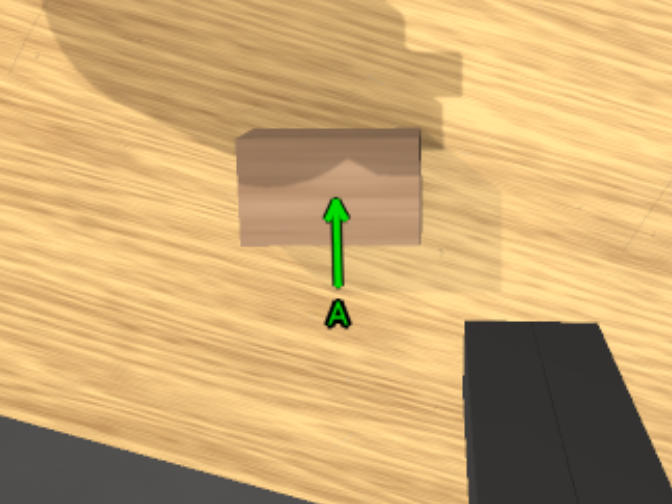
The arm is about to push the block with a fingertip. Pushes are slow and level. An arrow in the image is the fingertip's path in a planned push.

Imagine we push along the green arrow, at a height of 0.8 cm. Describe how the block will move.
It slides along with almost no turn.
